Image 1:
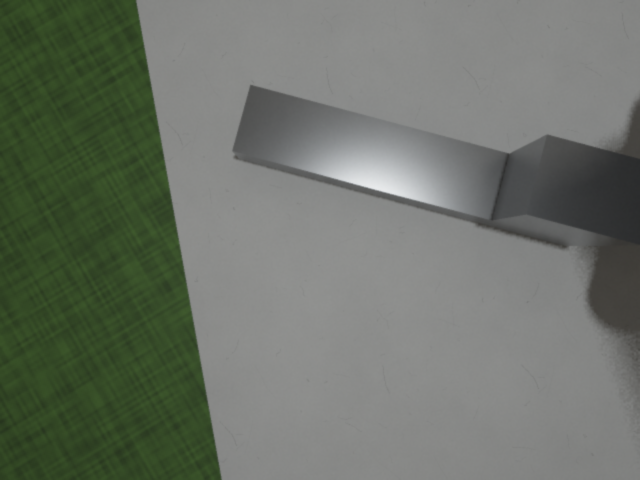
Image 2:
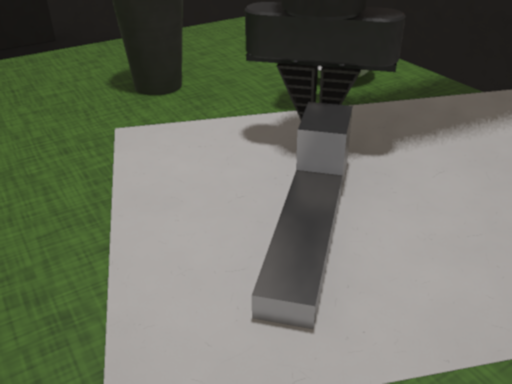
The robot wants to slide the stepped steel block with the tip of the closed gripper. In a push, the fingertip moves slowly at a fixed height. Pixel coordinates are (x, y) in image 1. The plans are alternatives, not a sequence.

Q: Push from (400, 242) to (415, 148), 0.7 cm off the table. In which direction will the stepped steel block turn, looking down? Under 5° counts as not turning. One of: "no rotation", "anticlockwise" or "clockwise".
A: clockwise

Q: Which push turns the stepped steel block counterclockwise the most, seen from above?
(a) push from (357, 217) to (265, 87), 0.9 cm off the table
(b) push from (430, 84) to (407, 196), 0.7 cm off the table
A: (b)

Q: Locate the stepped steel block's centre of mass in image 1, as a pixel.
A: (461, 176)

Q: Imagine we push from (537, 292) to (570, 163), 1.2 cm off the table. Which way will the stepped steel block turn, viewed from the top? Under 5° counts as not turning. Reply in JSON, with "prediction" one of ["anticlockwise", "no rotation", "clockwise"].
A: {"prediction": "anticlockwise"}

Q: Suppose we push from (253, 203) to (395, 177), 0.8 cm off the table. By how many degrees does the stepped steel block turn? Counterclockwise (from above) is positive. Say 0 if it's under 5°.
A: -15

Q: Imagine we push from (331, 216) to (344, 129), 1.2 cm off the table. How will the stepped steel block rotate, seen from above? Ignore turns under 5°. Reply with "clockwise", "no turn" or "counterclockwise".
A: clockwise

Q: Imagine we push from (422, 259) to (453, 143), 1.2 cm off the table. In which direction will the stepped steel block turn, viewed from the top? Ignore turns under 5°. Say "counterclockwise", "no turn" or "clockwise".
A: clockwise

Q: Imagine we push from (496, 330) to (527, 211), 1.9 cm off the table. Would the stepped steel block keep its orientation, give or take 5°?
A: No.

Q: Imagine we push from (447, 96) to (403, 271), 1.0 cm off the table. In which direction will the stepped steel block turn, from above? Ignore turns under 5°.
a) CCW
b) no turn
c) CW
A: a

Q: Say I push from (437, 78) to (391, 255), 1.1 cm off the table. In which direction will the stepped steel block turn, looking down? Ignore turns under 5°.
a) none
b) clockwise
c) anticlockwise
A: c
